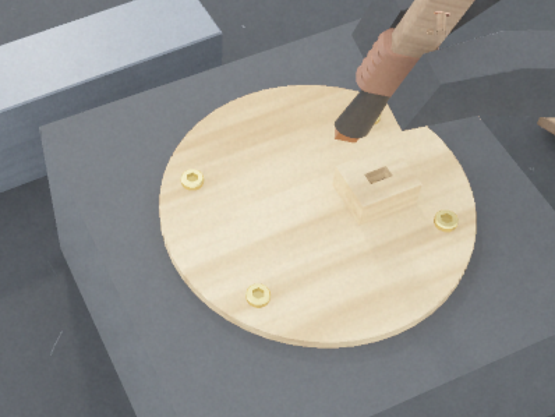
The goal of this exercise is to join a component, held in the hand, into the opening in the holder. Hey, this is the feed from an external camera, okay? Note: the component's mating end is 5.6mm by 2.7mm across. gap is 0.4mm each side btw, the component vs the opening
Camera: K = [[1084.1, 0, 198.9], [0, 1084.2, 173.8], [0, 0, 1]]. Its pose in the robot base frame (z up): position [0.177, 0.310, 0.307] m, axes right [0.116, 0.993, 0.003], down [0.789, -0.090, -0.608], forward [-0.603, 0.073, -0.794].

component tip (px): (344, 136)
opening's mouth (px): (378, 175)
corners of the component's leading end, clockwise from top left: (334, 129), (355, 134), (355, 143), (333, 139)
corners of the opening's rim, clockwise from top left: (363, 174), (386, 165), (393, 175), (370, 184)
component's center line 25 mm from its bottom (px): (380, 87)
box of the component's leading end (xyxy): [333, 129, 355, 143]
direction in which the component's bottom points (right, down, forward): [-0.20, 0.41, 0.89]
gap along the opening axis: 5.8 mm
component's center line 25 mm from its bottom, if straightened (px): (356, 67)
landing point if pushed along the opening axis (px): (342, 151)

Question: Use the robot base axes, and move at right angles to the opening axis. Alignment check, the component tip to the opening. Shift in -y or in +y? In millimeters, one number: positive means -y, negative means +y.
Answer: -7.4

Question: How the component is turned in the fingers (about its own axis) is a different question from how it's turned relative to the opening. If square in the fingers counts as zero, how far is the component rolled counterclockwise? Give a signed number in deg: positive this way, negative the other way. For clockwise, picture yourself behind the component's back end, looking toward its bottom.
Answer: -30

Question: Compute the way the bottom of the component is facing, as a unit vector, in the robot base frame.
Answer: [-0.23, -0.17, -0.96]

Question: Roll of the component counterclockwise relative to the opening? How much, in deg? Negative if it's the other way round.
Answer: -30

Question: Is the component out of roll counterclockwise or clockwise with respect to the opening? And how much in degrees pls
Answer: 30° clockwise

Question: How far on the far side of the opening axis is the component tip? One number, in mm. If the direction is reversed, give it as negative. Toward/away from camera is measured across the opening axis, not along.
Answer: 5.3

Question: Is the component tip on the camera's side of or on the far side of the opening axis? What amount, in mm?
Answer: 5.3 mm to the far side

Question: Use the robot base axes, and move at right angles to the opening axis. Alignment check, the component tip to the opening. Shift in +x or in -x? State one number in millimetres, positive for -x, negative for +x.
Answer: -8.4

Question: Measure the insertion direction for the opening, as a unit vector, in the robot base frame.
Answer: [0.00, 0.00, -1.00]

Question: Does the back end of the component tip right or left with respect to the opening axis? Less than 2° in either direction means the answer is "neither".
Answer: right

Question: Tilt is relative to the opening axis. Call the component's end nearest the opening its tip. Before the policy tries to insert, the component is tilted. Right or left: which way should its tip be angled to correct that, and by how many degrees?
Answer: Right, 14 degrees

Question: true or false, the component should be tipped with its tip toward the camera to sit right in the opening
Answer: true

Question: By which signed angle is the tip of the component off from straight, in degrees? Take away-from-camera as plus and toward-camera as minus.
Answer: +9°
